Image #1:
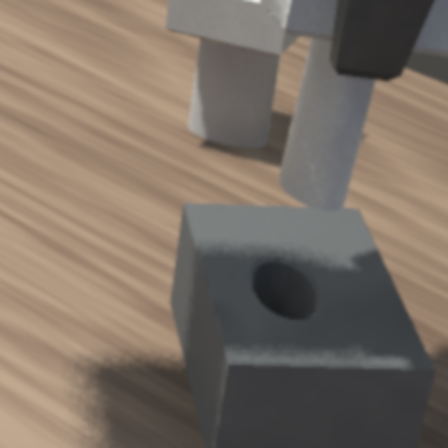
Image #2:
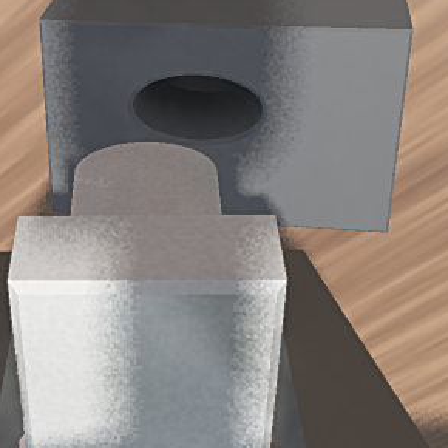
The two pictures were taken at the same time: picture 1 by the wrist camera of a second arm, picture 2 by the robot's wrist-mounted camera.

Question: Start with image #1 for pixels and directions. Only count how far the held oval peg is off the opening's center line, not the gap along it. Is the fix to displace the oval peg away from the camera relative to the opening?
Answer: Yes
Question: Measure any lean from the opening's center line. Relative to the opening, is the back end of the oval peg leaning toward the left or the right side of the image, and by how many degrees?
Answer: Toward the right side, 3 degrees
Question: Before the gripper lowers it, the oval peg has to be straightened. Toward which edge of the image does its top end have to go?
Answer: Left
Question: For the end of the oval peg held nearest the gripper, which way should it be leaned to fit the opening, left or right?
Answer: left
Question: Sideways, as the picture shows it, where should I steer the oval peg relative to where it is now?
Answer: Further left
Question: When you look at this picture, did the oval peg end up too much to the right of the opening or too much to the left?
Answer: right
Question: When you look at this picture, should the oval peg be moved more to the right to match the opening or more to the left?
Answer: left
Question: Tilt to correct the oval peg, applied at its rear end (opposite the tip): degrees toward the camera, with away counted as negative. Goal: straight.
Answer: 10°
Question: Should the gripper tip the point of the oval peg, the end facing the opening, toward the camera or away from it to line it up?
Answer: Away from it
